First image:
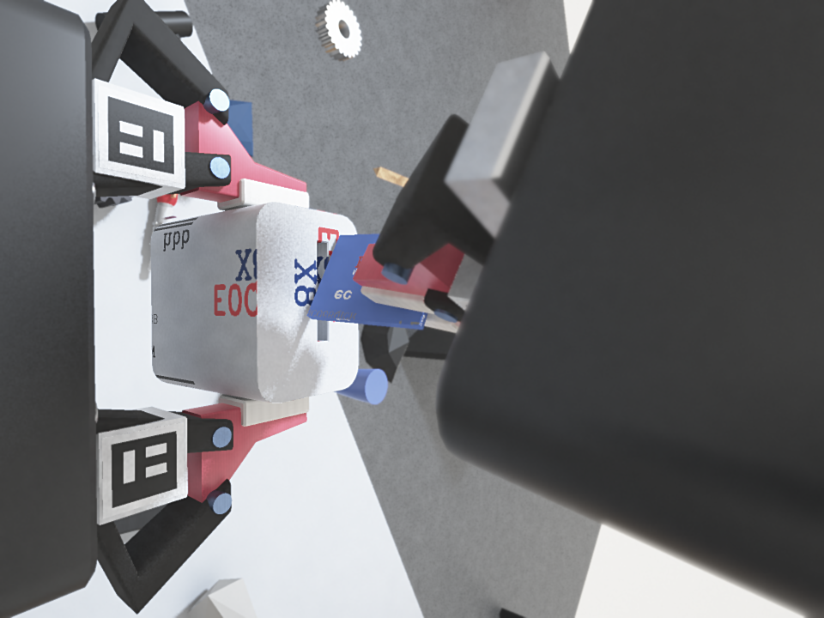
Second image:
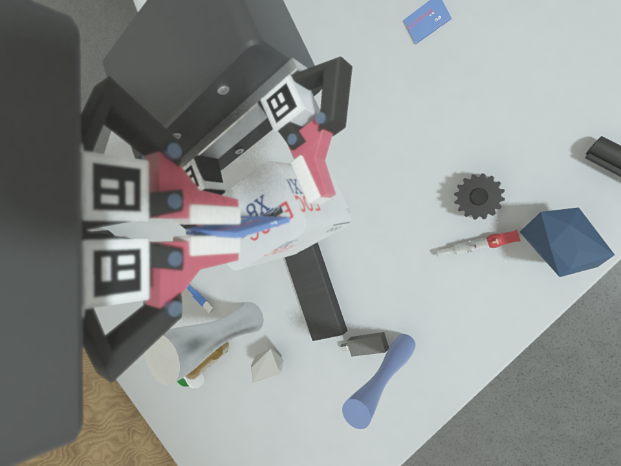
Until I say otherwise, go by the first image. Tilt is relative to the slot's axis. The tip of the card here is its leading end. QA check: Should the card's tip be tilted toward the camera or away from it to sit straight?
The tip should be tilted 5° away from the camera.
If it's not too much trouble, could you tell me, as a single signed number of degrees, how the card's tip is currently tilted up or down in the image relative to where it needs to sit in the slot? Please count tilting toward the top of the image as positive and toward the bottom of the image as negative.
+3°
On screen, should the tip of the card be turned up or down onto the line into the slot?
down
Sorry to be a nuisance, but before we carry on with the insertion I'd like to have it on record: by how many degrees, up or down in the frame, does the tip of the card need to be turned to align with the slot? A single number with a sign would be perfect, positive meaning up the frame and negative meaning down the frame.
-3°
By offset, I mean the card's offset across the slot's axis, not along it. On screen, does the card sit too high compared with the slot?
Yes
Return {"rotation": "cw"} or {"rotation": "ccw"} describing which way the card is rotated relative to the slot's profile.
{"rotation": "cw"}
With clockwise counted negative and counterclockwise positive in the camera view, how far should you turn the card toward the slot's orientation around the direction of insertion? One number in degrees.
+29°
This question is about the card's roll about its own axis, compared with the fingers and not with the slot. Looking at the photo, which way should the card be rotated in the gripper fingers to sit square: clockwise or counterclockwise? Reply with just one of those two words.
counterclockwise
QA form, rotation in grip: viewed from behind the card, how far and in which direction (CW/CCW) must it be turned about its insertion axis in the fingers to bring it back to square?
3° CCW
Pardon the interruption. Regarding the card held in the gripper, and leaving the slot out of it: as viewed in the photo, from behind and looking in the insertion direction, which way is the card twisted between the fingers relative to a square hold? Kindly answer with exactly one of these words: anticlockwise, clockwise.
clockwise
